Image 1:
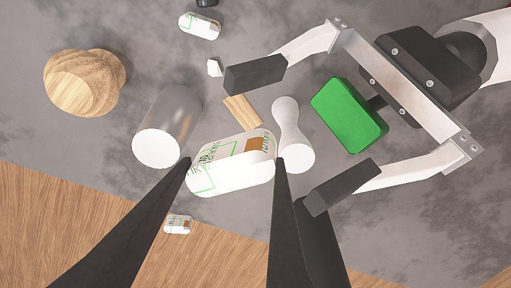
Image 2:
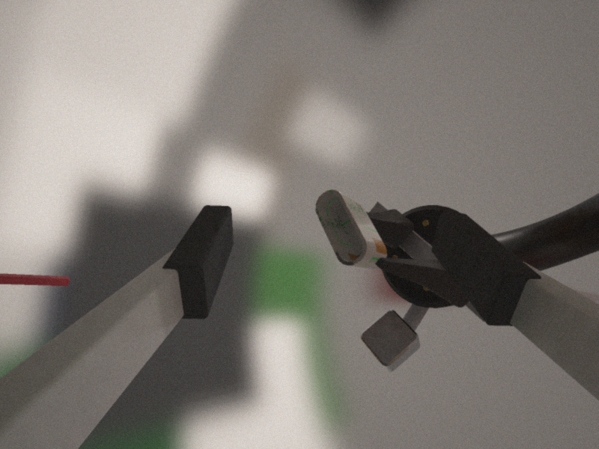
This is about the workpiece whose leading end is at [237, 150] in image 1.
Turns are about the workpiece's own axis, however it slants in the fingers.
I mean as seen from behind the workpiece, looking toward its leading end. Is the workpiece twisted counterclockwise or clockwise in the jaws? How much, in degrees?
17.3 degrees counterclockwise

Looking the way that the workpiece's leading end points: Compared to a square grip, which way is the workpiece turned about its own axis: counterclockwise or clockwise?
counterclockwise

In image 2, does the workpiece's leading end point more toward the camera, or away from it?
toward

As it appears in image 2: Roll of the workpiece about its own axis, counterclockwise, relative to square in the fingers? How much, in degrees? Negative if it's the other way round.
-17.3

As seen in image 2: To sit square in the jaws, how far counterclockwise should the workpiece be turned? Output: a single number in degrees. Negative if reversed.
17.3
